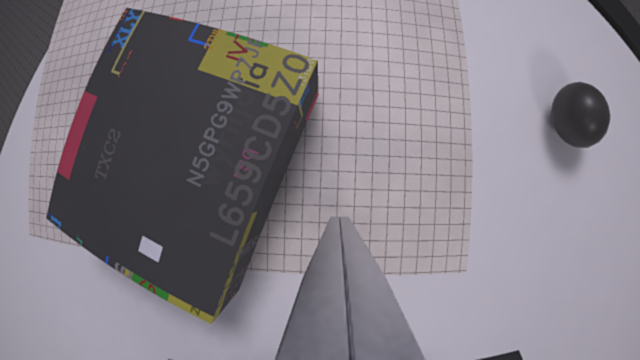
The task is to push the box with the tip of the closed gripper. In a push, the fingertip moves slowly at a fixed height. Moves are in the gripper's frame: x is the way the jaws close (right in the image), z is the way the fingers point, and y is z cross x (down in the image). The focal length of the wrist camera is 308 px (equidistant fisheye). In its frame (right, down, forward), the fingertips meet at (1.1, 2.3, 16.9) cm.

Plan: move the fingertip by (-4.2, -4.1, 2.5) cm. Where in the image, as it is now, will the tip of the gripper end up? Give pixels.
(264, 135)

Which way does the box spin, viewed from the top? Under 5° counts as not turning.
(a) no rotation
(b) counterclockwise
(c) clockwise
b
